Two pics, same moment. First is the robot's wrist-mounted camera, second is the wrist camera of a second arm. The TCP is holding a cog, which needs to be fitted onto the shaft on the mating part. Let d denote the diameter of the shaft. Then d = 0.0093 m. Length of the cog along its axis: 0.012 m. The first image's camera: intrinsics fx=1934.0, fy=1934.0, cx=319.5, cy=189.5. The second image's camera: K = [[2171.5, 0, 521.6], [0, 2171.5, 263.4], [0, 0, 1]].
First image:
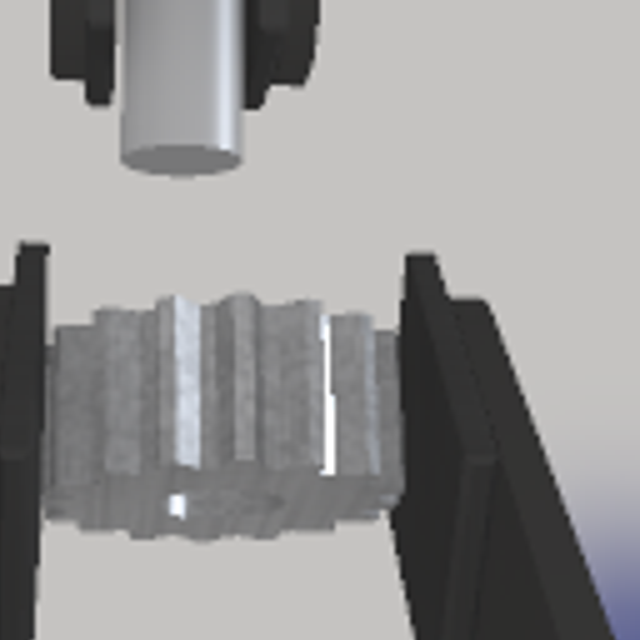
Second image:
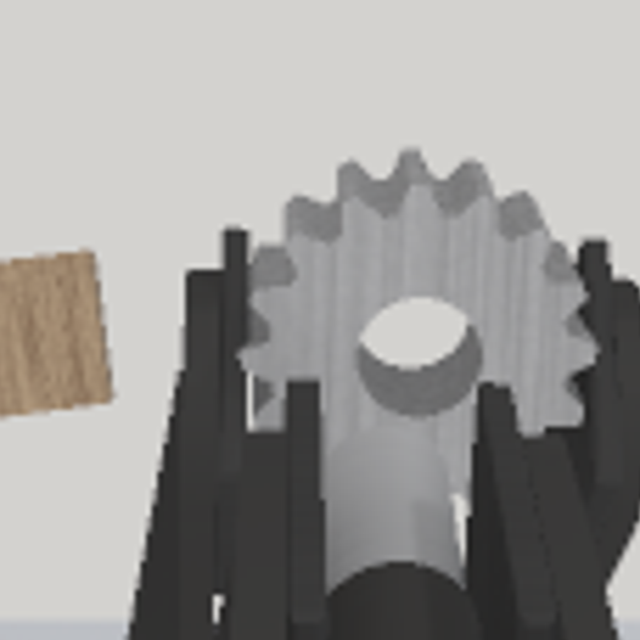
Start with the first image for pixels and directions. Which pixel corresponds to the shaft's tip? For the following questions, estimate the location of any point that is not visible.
(181, 161)
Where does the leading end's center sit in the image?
(219, 351)
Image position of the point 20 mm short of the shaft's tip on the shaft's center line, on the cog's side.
(180, 423)
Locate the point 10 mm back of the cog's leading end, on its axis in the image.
(221, 480)
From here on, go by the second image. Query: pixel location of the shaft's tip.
(384, 484)
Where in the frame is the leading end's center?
(419, 358)
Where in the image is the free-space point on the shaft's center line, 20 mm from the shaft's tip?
(374, 359)
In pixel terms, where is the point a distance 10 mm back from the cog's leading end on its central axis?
(412, 318)
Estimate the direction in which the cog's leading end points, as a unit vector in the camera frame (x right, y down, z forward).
[0.10, 0.28, -0.95]
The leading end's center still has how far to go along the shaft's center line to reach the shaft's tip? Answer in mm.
14 mm
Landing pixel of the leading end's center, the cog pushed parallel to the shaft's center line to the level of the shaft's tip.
(431, 446)
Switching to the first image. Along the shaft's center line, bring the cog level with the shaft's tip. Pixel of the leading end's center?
(219, 172)
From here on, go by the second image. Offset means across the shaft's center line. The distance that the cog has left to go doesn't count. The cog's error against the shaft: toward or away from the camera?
Toward
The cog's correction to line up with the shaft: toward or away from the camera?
Away
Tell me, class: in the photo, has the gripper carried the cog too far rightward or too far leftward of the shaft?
It has carried it too far rightward.
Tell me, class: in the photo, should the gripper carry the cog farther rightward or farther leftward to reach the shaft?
It should carry it farther leftward.
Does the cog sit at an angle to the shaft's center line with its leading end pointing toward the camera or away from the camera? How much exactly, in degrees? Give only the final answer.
8° toward
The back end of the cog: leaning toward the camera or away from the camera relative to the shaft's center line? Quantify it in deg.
8° away
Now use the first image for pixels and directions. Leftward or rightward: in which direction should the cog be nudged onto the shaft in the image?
Leftward
